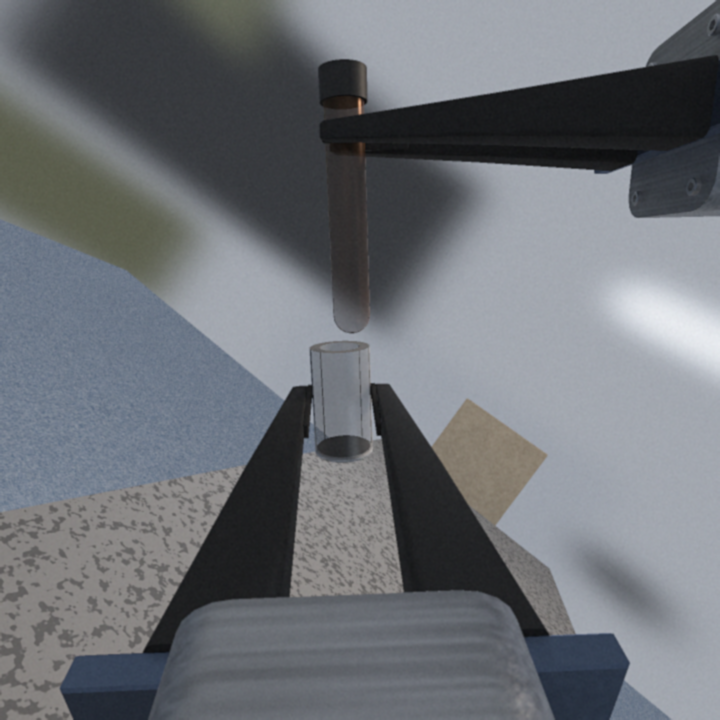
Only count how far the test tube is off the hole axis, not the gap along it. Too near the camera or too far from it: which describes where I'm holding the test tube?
Too near the camera.
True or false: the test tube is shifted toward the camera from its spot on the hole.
True
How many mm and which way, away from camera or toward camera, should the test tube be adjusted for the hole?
3 mm away from the camera.
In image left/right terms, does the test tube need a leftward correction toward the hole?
Yes
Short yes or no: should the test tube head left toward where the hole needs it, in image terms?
Yes
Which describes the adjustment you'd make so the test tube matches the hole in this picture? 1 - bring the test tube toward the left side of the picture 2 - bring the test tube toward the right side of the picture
1
